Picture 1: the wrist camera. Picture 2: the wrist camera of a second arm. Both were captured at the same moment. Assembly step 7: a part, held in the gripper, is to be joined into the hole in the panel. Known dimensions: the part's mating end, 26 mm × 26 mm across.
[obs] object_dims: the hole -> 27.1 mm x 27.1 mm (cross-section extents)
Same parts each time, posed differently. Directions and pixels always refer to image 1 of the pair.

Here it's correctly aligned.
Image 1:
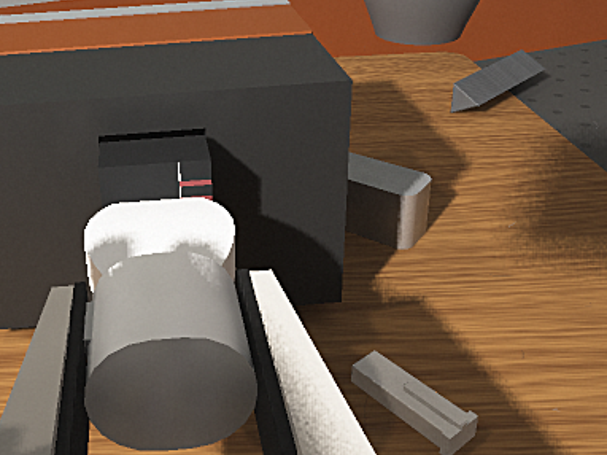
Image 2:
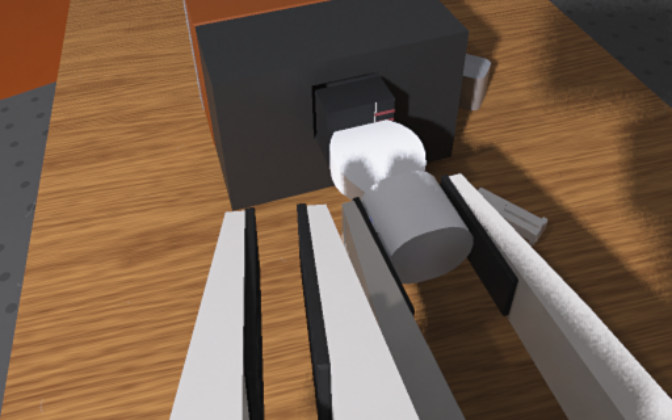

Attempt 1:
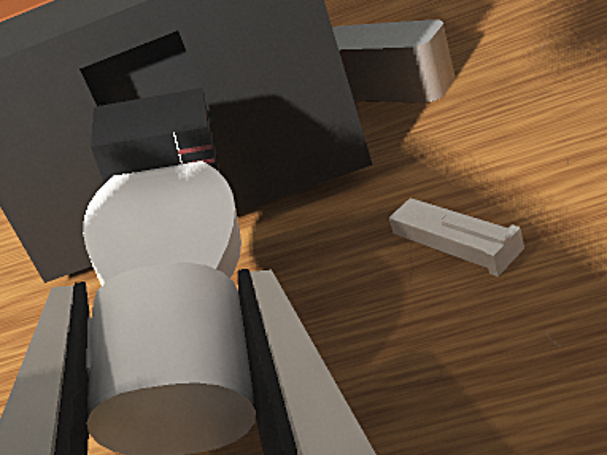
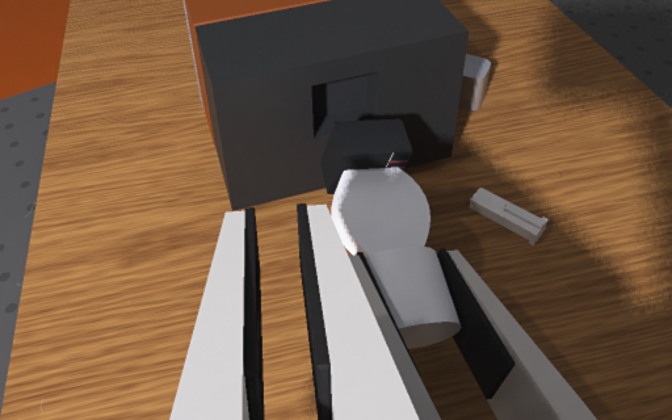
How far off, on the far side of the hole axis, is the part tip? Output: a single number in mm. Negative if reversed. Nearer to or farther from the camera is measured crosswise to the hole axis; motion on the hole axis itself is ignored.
5.0
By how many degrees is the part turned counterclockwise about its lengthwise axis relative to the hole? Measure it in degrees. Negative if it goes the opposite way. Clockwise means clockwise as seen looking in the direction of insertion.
-9
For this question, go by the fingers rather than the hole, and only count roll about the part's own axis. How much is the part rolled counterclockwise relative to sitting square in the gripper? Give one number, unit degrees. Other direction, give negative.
9

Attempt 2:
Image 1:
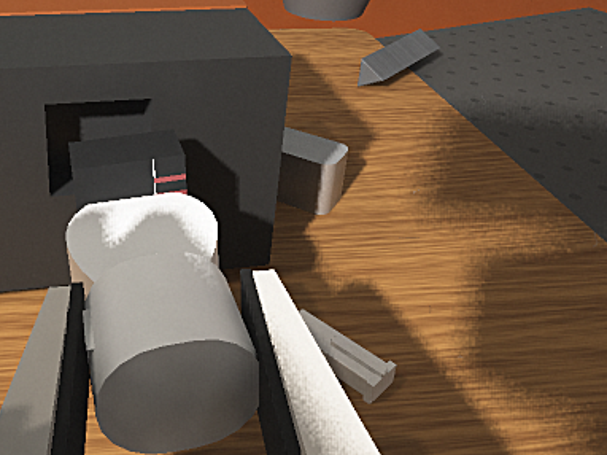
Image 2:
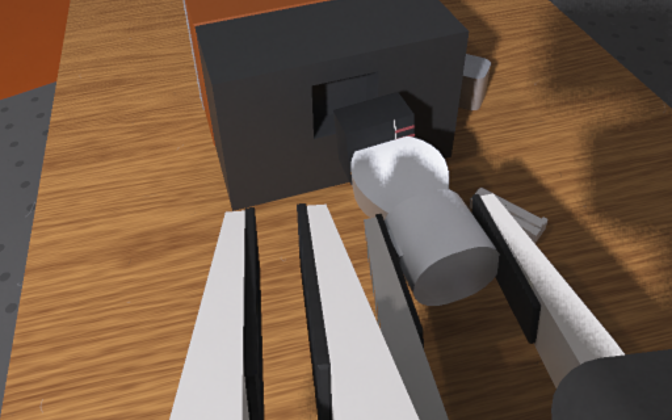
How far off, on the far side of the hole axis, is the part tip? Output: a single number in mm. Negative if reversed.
5.5
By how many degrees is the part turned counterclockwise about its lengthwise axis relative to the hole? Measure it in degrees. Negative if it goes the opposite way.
4
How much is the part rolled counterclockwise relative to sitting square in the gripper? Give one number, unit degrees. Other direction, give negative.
0

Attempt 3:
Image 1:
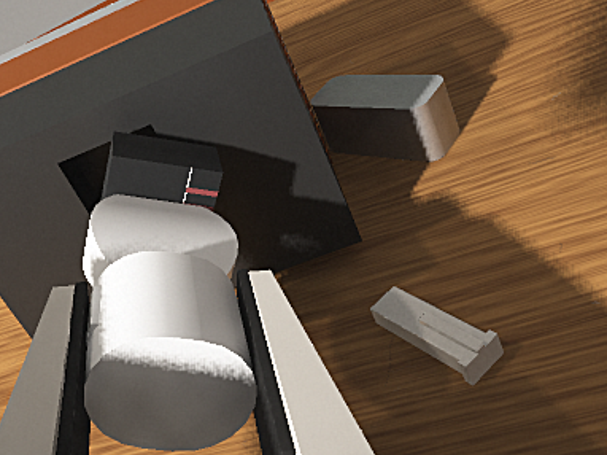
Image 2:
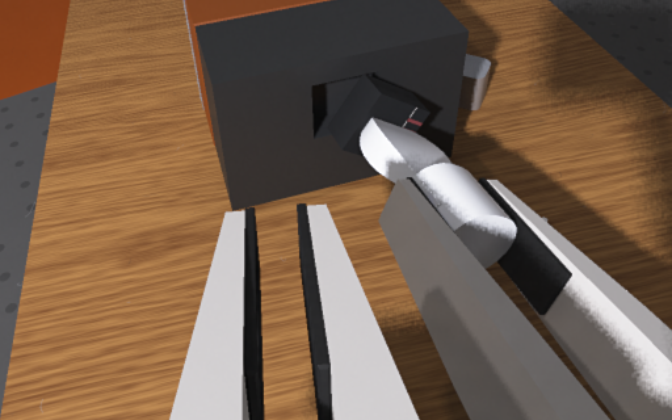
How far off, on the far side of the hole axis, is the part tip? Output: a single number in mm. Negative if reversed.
-3.8
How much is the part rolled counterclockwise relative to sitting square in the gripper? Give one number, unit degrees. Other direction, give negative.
-14
